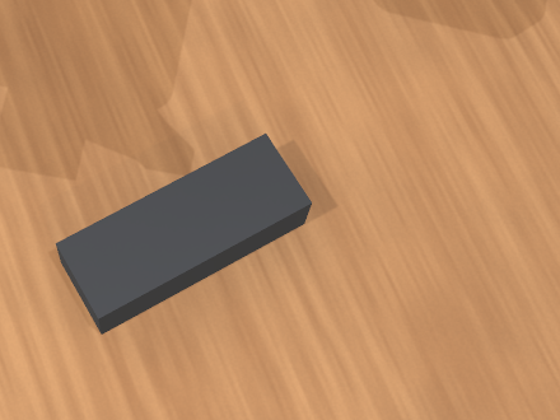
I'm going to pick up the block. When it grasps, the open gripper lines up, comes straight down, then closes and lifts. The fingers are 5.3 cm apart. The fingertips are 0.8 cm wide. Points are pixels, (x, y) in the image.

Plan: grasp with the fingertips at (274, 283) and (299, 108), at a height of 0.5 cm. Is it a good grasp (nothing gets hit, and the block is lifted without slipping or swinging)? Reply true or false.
false
